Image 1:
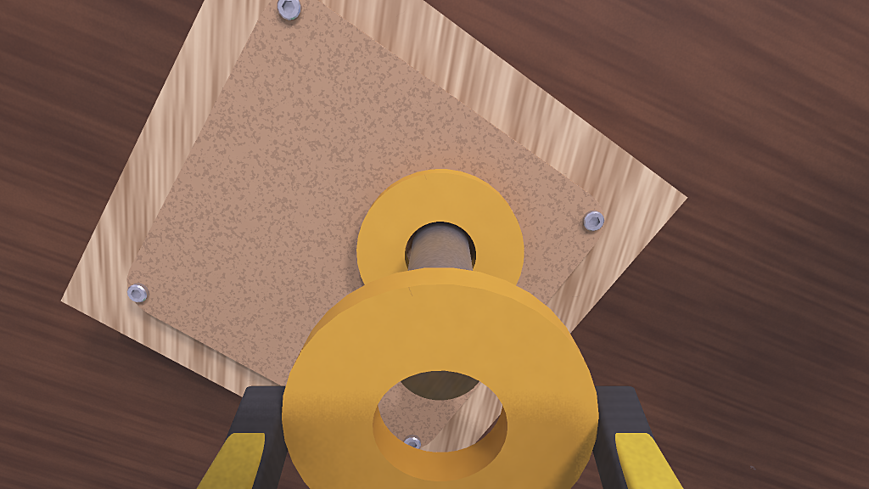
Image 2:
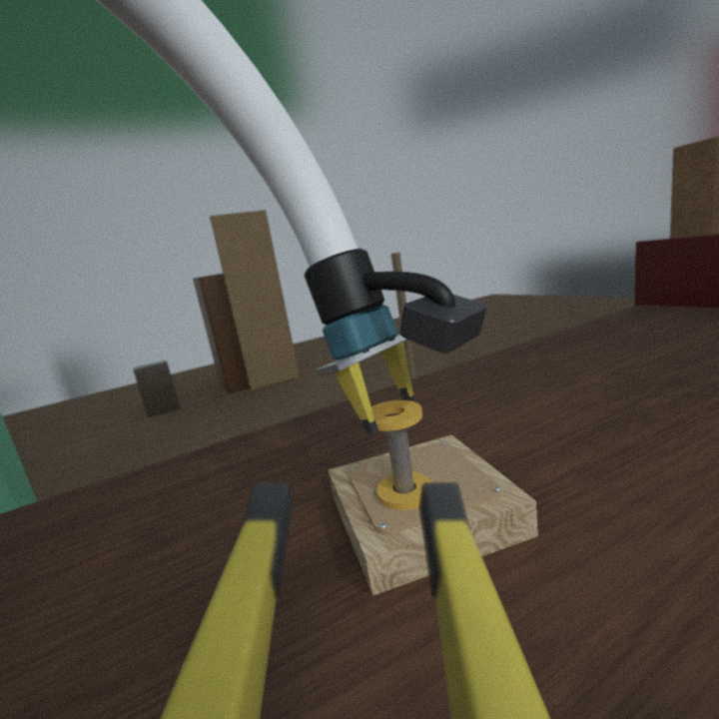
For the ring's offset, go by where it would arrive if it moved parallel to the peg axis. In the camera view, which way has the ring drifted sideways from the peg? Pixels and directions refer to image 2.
To the left

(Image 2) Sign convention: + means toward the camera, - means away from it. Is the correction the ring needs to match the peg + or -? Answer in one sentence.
The correction is +.

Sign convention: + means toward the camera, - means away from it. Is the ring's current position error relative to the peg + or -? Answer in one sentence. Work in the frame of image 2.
The error is -.
